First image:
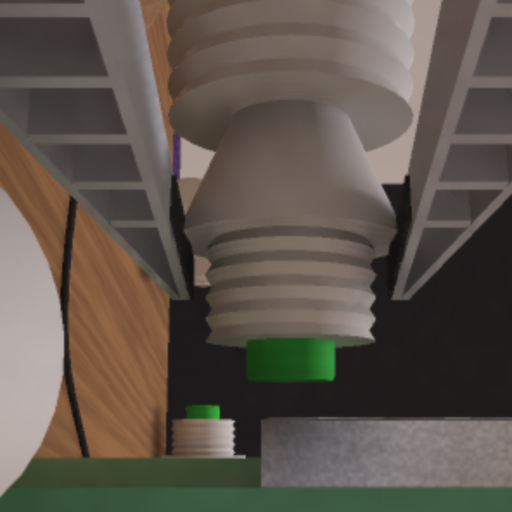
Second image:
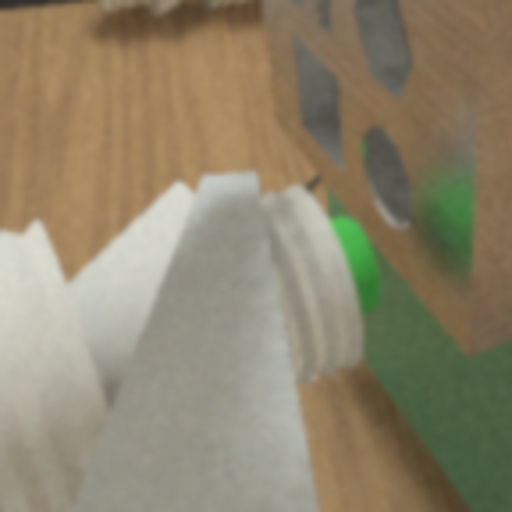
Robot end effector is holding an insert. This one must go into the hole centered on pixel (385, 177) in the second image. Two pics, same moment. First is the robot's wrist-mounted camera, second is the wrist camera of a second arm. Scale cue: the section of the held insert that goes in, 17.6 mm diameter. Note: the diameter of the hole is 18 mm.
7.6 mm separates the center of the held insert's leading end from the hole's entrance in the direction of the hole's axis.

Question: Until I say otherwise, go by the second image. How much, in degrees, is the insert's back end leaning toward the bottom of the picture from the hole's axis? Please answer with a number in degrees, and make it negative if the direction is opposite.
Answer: 0
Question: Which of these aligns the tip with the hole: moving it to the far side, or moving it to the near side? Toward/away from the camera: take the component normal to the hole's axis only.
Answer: near side
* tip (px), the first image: [290, 380]
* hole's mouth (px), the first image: [357, 418]
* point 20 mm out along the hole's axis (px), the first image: [358, 320]
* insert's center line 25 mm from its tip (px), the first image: [290, 252]
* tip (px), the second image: [359, 263]
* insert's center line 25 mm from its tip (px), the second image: [227, 309]
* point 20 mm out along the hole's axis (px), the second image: [280, 210]
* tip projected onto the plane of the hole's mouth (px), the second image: [397, 249]
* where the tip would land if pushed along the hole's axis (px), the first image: [290, 418]
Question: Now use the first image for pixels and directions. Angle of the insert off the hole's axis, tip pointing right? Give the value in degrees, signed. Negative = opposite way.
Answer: 0
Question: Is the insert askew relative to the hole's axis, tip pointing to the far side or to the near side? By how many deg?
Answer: 0°
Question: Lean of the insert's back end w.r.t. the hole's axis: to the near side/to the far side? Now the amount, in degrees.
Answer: 0°
